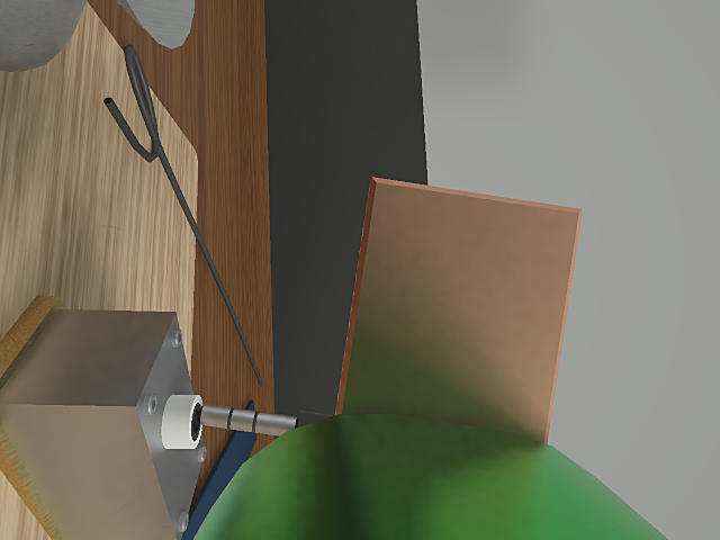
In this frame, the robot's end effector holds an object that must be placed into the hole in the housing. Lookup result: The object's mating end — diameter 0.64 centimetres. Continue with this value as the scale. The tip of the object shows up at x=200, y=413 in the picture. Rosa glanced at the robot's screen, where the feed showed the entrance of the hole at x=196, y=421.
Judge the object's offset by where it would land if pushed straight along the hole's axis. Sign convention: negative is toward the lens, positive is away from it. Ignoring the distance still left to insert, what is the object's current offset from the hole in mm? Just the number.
2
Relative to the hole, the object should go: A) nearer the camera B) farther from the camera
A
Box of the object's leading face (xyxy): [198, 406, 202, 421]
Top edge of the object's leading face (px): x=202, y=406
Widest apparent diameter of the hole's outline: 24 px
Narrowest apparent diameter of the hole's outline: 6 px
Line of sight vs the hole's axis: 75°
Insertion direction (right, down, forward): [-1.00, -0.02, -0.03]
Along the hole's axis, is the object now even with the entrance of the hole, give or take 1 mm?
Yes
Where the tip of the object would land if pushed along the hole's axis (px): x=198, y=413
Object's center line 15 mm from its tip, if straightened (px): x=250, y=414
